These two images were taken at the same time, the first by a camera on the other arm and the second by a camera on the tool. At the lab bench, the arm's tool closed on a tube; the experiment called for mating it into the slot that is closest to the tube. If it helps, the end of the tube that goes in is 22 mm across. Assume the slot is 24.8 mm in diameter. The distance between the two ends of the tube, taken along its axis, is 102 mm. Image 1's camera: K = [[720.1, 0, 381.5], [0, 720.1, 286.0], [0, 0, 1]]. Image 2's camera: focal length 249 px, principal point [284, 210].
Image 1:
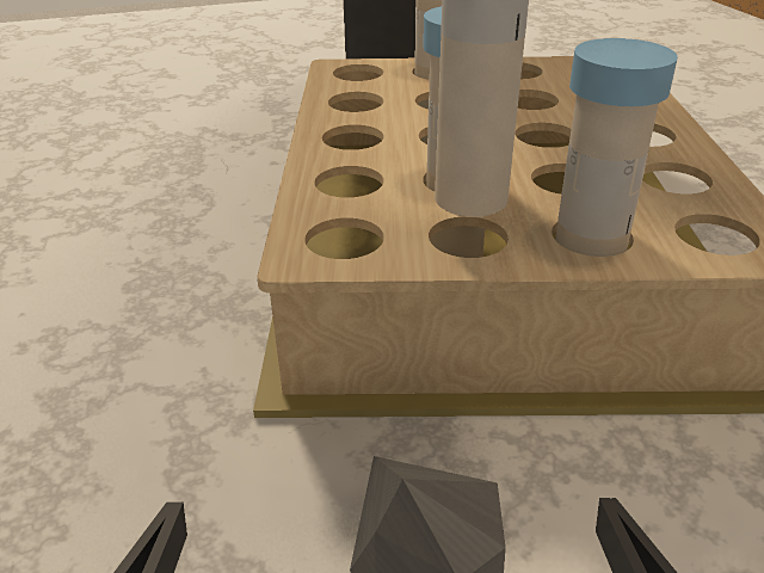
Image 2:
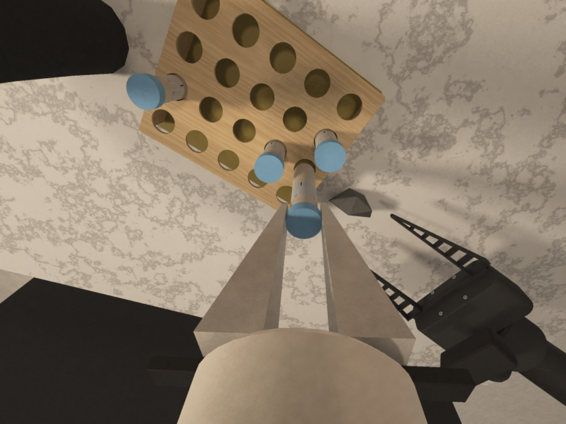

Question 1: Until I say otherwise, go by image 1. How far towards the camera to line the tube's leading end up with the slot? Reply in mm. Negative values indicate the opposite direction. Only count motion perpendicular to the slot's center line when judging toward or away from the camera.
1.0
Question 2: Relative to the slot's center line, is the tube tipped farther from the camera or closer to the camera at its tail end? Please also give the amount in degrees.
0°
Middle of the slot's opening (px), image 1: [468, 236]
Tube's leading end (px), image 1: [470, 201]
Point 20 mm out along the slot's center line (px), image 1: [471, 178]
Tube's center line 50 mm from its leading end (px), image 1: [482, 33]
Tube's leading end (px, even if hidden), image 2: [304, 172]
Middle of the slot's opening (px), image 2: [304, 169]
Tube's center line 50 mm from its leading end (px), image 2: [303, 193]
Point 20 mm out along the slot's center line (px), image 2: [304, 176]
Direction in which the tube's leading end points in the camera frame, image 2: [0.07, -0.50, 0.86]
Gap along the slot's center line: 11.8 mm
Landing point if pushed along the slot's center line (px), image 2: [304, 168]
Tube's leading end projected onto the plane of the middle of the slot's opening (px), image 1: [468, 234]
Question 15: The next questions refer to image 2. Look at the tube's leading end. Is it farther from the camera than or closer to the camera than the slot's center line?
Closer
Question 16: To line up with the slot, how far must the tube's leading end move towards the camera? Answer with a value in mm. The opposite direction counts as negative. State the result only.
-0.8
